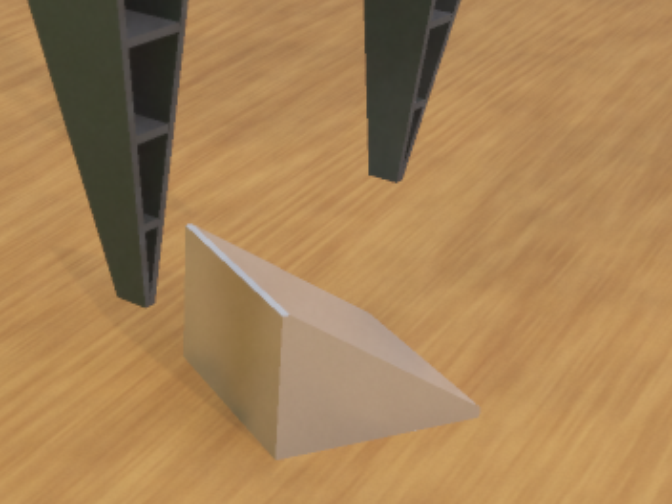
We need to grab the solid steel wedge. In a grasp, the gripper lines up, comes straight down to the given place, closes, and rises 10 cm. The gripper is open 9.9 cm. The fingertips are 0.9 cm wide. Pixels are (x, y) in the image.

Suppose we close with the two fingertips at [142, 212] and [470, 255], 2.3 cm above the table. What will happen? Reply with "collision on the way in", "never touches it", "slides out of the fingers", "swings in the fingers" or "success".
never touches it
